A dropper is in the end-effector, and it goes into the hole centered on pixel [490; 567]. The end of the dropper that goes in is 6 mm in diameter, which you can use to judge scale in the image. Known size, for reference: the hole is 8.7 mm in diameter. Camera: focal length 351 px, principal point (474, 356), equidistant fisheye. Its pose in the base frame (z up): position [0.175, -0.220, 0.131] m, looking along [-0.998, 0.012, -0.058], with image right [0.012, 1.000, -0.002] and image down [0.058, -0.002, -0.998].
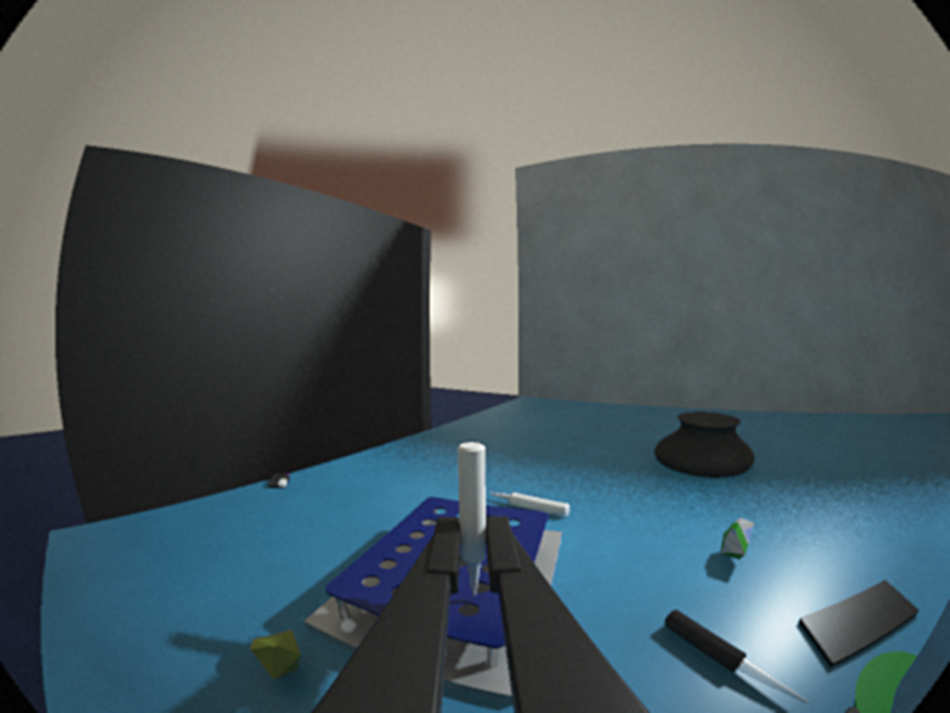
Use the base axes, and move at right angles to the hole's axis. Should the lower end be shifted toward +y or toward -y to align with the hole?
+y
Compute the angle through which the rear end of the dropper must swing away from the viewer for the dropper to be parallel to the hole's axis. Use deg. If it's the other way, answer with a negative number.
-4.2
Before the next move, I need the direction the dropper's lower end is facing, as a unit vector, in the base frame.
[0.07, 0.01, -1.00]
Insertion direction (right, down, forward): [0.00, 1.00, 0.06]
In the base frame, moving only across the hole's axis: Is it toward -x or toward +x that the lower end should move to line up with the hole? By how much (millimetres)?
-x, 22.3 mm
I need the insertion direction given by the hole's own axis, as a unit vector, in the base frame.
[0.00, 0.00, -1.00]
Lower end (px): (474, 595)
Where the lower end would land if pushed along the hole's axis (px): (474, 598)
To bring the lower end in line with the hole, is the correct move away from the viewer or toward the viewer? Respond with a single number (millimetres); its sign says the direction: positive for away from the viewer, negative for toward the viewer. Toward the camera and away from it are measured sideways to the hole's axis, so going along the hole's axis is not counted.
+22.6
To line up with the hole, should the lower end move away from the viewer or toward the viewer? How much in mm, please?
Away, 22.6 mm
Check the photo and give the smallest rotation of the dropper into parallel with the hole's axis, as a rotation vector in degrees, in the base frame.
[-1, 4, 0]
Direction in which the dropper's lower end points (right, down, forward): [0.02, 1.00, -0.02]
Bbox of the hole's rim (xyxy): [481, 562, 499, 572]
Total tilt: 4.3°
